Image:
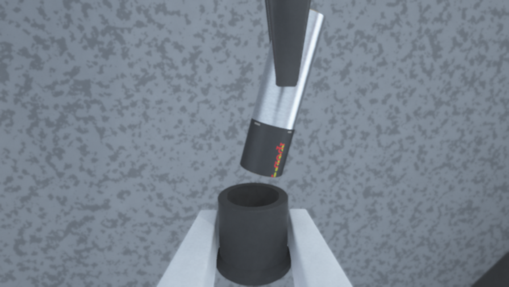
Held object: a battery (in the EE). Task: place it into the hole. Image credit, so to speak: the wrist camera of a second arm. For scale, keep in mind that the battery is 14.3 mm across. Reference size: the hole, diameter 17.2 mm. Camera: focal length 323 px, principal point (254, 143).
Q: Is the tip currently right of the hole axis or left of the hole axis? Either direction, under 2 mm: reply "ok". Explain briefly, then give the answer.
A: Tip at (260, 169), hole at (253, 195)
Gap along the axis ≈ 7.6 mm
Pushed straight in, it lands at (260, 191)
Its miss has a component of 7.8 px right
Scale that way ≈ 3.05 px/mm
Offset = 7.8 / 3.05 = 2.6 mm
Answer: Right
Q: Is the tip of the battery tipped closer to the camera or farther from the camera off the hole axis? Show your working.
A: If it were straight, the battery would be seen about 71° from end-on
It's seen about 75° from end-on
Its rear end leans 75 - 71 = 4° farther from the camera, so its tip points closer to the camera
Answer: Closer
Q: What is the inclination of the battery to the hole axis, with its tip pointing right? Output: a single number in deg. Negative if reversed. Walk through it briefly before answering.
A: Tip at (260, 169)
20 mm back along its center line: (276, 110)
If it were straight, that would be at (260, 108)
The difference has a component of 16.4 px right
At about 3.2 px/mm, that's 16.4 / 3.2 = 5.1 mm
Its rear end leans asin(5.1 / 20) = 15° that way, so its tip points left
Answer: -15
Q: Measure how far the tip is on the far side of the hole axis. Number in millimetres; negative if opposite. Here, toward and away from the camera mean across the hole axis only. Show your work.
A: Tip at (260, 169), hole at (253, 195)
Gap along the axis ≈ 7.6 mm
Pushed straight in, it lands at (260, 191)
Its miss has a component of 3.6 px farther from the camera
Scale that way ≈ 1.23 px/mm
Offset = 3.6 / 1.23 = 2.9 mm
Answer: 2.9
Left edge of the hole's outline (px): (226, 195)
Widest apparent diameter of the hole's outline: 53 px
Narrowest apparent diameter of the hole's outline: 22 px
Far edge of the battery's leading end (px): (260, 164)
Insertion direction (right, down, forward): [0.01, 0.97, 0.25]
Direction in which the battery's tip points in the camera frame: [-0.25, 0.95, 0.19]
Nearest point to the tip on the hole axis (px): (252, 173)
